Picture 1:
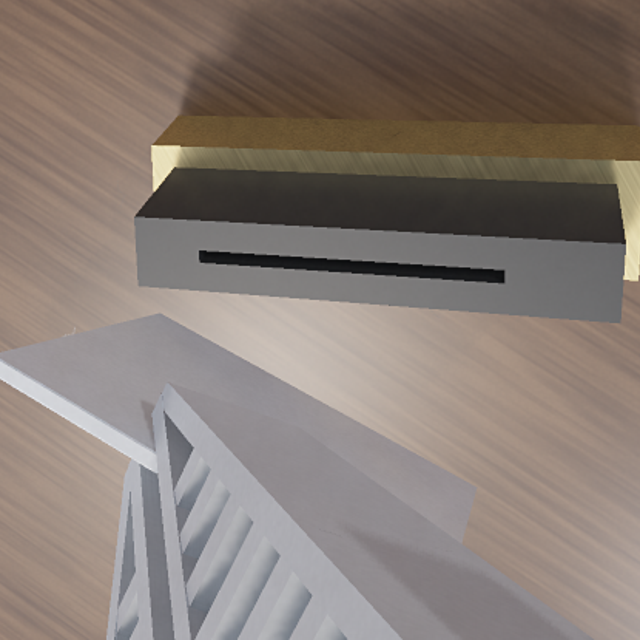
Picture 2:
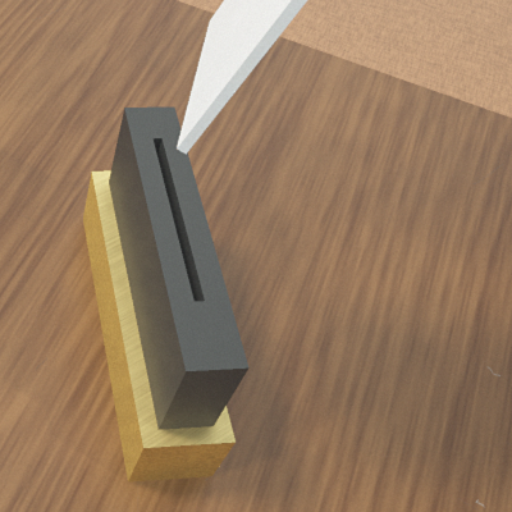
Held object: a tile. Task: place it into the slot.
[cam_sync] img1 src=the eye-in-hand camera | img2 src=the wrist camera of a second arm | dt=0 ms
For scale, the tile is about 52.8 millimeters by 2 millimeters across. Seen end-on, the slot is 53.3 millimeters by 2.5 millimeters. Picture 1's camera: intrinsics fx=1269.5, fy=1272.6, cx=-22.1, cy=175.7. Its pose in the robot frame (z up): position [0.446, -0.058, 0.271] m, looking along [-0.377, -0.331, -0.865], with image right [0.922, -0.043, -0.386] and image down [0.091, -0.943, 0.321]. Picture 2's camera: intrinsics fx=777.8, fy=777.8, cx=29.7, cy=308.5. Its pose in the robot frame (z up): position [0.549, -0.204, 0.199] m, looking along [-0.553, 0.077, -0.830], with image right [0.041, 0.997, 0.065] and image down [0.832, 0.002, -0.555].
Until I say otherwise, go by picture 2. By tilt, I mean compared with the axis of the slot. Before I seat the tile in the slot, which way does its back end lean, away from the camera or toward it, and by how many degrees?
Away from the camera, by 10 degrees.
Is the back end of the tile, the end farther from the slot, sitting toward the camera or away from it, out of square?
Away from it
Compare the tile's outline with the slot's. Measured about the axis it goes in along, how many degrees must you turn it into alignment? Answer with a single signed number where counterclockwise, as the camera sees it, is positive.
+23 degrees
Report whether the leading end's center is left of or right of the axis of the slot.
left
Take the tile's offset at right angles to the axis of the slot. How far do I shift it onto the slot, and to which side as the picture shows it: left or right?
4 mm to the right
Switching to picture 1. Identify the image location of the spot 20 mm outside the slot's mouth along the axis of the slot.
(328, 312)
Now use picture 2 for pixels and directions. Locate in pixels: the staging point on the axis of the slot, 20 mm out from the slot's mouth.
(196, 156)
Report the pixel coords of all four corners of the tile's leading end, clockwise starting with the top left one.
(209, 22), (216, 26), (185, 153), (176, 148)
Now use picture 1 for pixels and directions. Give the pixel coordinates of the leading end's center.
(307, 401)
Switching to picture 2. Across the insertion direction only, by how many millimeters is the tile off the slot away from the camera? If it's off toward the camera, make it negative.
-2 mm
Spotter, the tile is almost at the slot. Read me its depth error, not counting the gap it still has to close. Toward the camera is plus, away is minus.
+2 mm
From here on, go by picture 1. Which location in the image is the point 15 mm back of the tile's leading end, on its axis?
(289, 415)
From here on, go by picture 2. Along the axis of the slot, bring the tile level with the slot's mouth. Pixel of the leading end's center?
(157, 214)
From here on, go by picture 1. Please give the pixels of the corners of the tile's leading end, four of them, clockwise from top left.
(161, 313), (475, 486), (468, 498), (156, 324)
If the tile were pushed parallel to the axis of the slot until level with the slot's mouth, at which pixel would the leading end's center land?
(344, 291)
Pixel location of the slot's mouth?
(345, 266)
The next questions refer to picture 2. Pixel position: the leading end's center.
(198, 81)
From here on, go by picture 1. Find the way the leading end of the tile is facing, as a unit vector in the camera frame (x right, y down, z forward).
[0.41, 0.03, 0.91]
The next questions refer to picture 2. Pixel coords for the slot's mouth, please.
(176, 213)
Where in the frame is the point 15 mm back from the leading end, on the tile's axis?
(242, 21)
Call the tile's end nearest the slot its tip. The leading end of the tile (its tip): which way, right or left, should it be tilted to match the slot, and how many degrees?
Right, 18°
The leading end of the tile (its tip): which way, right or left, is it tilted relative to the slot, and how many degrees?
Left, 18°
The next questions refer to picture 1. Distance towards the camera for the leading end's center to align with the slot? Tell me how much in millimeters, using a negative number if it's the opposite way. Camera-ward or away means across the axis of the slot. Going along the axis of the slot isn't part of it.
5
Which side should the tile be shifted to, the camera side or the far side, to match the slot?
The camera side, 5 mm.
